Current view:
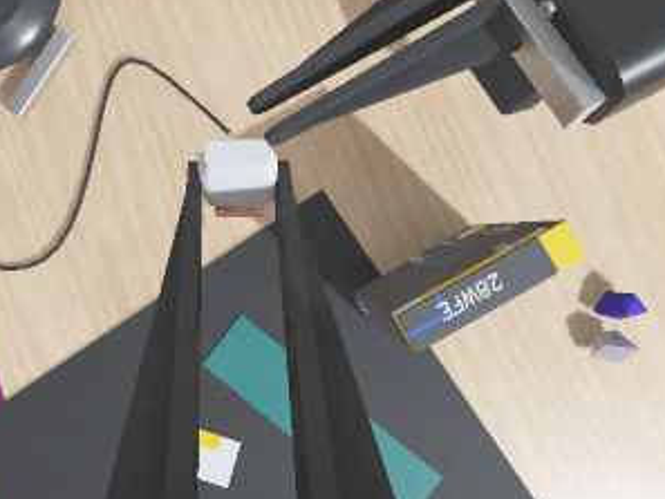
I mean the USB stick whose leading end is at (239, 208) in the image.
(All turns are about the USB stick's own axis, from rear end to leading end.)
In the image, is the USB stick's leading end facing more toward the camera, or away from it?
away
